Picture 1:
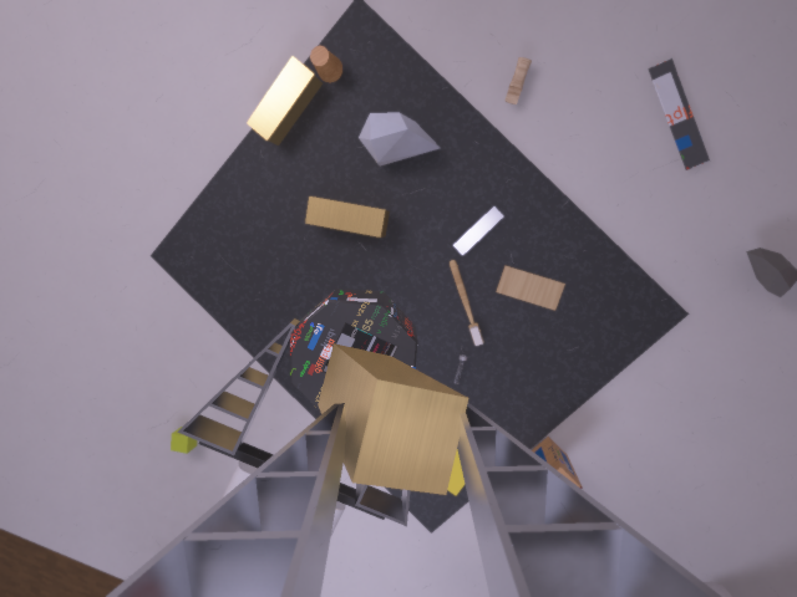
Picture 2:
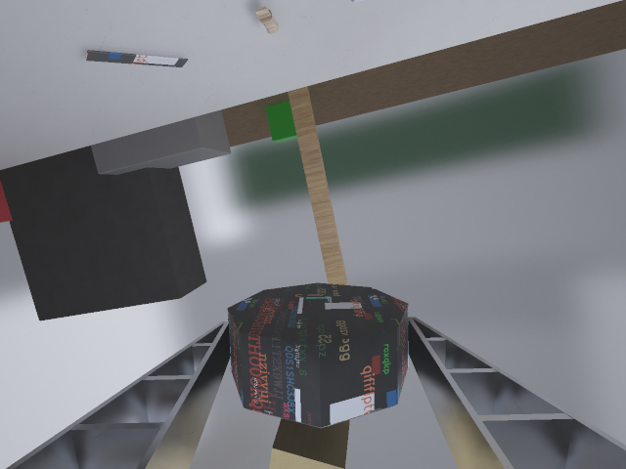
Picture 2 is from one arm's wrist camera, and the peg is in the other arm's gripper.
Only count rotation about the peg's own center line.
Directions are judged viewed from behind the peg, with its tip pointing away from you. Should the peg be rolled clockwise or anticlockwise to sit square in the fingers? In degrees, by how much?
Anticlockwise, 16°
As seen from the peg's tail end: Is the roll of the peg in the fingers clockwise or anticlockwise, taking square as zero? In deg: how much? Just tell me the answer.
Clockwise, 16°
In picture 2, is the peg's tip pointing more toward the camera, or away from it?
Toward
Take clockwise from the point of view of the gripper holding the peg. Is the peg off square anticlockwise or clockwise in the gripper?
Clockwise
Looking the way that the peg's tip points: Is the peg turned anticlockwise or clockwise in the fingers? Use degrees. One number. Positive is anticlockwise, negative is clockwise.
-16
